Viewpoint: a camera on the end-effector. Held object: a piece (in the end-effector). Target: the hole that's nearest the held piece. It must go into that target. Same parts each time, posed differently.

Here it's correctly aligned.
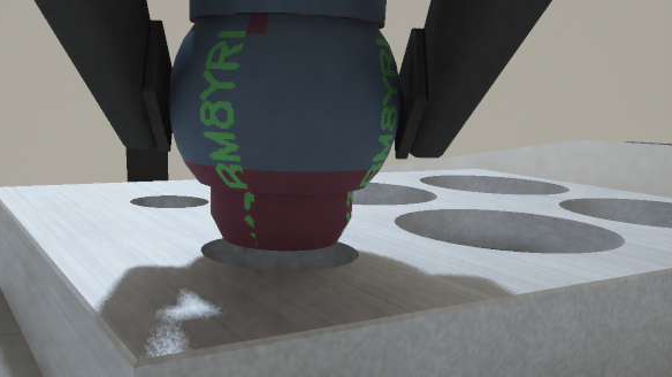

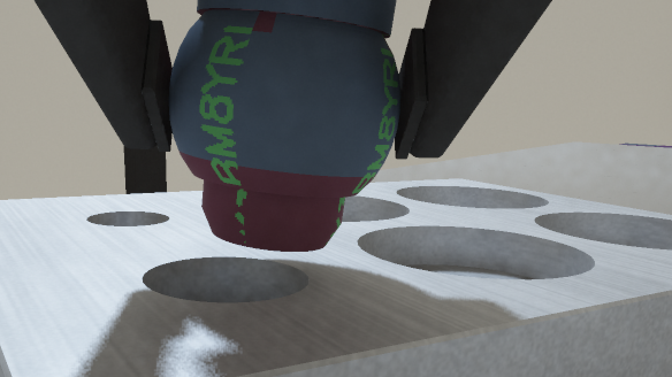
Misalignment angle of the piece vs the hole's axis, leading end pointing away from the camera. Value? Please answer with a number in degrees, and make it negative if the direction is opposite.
0
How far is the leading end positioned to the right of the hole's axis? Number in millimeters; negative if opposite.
+7
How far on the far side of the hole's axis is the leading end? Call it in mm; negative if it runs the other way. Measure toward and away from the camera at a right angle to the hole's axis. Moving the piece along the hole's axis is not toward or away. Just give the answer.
+7
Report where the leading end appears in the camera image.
(269,236)
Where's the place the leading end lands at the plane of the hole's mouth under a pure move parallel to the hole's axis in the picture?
(268,267)
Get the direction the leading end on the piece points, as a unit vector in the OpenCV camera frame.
[-0.12, 0.94, 0.32]

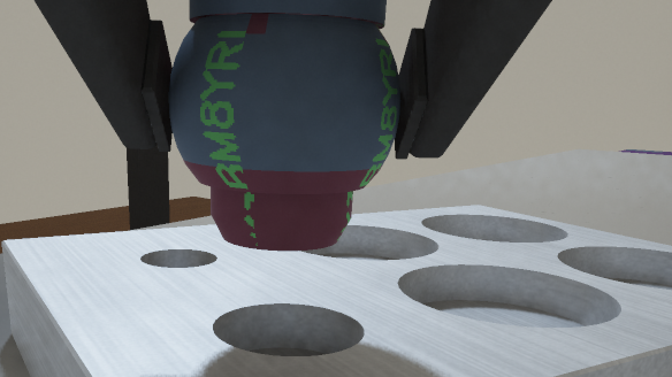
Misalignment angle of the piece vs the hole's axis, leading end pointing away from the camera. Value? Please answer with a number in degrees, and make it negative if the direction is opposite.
0
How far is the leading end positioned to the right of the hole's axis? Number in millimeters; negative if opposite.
-2
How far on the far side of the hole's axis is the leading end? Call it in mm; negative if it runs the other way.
0
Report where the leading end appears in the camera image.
(280,237)
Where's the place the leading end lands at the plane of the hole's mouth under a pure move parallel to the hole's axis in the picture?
(277,326)
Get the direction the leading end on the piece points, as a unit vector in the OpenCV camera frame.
[-0.03, 0.95, 0.32]

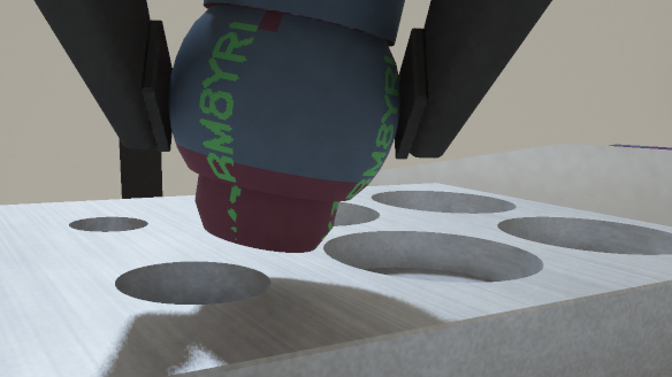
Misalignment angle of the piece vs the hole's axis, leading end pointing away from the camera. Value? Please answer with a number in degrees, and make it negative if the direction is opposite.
+1
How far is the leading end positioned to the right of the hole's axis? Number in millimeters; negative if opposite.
+12
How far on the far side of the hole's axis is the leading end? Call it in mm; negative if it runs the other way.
-1
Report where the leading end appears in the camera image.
(260,235)
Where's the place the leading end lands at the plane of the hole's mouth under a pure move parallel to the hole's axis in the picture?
(259,282)
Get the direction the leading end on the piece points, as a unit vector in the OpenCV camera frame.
[-0.19, 0.93, 0.32]

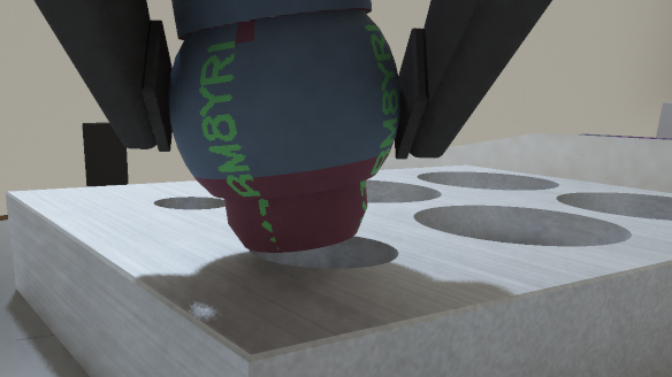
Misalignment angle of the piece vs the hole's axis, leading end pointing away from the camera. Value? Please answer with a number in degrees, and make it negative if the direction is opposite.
+1
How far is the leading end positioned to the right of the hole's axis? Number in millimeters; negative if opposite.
-4
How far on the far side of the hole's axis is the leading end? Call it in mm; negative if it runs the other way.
-6
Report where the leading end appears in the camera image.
(300,236)
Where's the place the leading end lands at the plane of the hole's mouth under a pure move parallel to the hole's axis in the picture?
(299,255)
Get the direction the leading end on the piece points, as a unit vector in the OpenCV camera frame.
[0.13, 0.93, 0.33]
